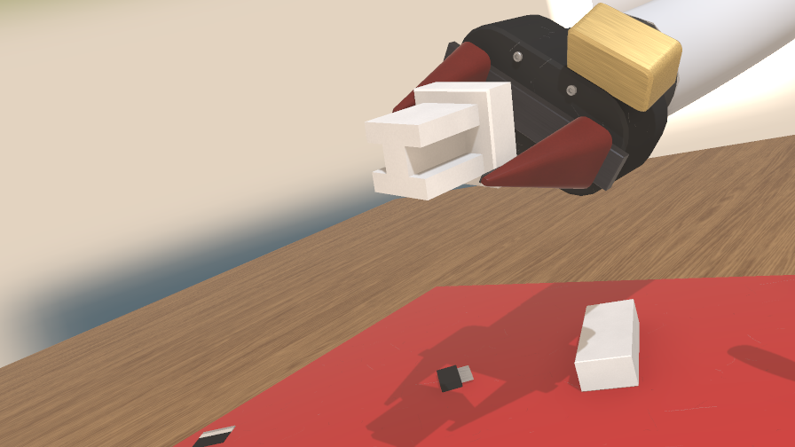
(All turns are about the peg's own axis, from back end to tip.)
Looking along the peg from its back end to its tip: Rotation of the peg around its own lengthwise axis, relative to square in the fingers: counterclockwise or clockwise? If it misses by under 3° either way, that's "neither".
clockwise
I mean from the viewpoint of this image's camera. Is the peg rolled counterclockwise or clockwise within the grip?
counterclockwise
